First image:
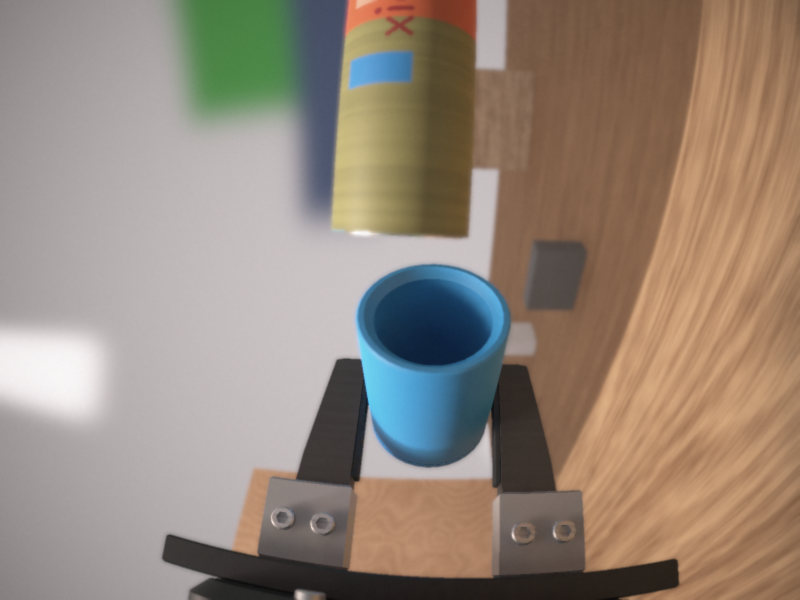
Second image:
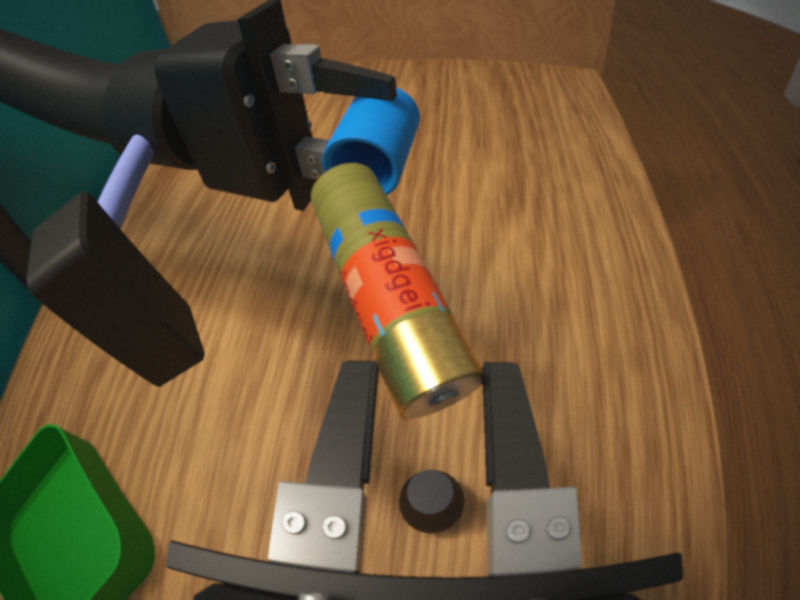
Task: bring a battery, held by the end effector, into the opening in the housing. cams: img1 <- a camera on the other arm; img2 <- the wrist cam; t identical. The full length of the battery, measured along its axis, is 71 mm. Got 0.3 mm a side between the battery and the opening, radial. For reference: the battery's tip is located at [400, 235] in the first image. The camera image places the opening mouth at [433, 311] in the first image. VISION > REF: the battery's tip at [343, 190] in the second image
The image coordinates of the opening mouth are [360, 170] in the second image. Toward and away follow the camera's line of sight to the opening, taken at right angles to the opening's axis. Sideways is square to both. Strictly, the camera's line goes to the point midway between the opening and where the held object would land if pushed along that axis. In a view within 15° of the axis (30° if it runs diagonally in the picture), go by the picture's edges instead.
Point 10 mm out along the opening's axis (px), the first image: [435, 267]
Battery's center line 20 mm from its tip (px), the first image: [407, 108]
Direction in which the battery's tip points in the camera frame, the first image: [-0.05, 0.99, 0.16]
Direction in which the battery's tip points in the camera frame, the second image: [-0.38, -0.79, 0.49]
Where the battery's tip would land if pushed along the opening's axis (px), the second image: [358, 157]
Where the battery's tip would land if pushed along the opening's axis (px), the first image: [402, 309]
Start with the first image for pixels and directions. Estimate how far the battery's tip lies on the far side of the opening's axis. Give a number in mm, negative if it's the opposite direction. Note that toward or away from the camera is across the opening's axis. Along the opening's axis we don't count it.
0.4
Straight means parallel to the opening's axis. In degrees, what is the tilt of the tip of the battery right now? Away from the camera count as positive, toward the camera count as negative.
-35°
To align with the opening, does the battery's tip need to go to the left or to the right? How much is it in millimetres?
5.5 mm right
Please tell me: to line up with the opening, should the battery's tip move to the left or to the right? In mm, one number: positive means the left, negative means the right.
-5.5
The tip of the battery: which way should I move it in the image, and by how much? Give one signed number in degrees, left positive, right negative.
-4°
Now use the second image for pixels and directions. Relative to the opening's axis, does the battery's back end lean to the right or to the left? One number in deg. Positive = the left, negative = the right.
-32
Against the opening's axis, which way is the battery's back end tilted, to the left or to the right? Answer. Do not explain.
Right
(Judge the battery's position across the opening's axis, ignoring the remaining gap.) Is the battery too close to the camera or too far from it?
Too close
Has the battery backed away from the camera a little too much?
No
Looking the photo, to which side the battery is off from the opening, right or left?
Left
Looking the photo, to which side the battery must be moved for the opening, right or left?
Right
